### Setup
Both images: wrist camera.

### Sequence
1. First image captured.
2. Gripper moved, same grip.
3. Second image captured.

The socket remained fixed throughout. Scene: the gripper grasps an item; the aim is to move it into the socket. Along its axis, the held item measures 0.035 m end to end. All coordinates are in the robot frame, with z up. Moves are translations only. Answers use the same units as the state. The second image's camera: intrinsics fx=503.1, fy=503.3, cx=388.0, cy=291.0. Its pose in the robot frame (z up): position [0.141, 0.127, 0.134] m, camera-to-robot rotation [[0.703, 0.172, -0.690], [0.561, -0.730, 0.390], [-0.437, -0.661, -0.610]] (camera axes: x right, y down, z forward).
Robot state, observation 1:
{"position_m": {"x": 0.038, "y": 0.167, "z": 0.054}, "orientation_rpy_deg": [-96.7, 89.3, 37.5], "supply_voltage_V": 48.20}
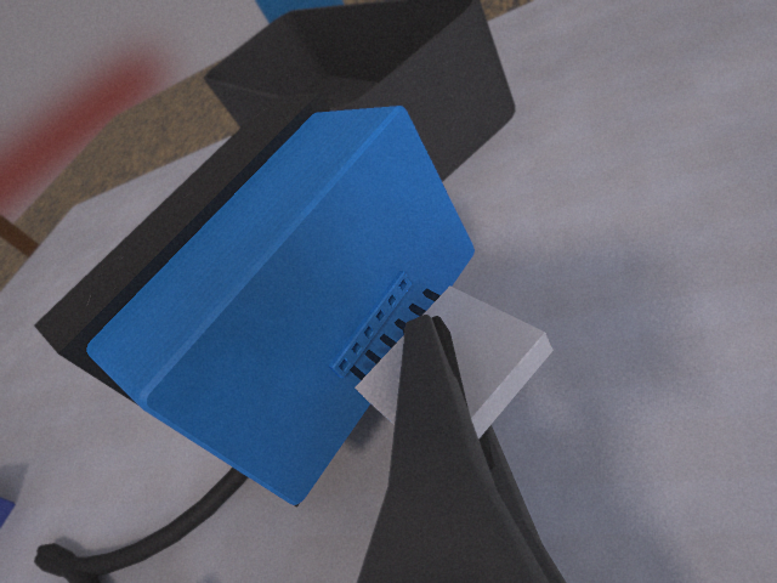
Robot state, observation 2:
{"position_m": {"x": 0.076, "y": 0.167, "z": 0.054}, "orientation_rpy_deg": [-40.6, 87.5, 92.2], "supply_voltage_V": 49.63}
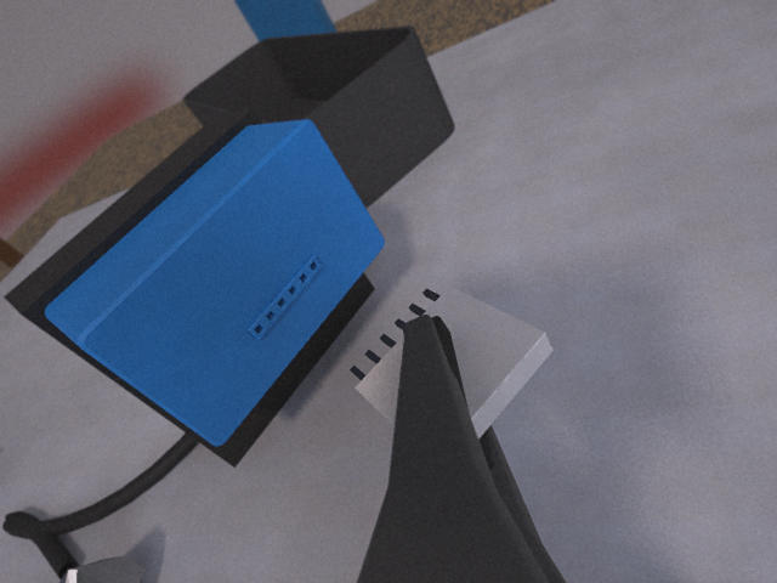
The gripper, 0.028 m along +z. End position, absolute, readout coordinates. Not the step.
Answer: {"x": 0.076, "y": 0.167, "z": 0.082}
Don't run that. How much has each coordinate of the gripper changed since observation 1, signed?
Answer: {"x": 0.038, "y": 0.000, "z": 0.000}
